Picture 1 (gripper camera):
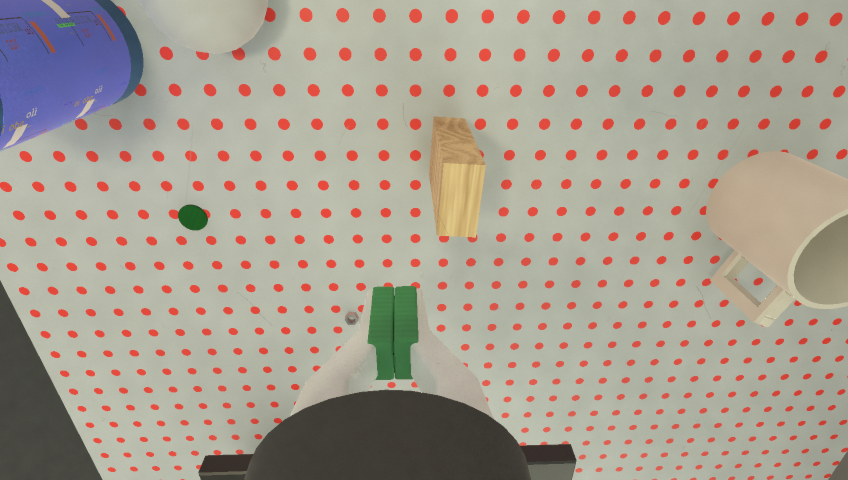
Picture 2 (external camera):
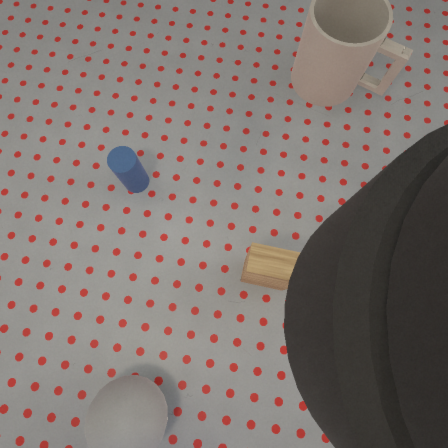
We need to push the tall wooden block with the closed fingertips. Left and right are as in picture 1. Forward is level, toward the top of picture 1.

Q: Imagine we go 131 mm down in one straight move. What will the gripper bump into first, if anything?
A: The tall wooden block
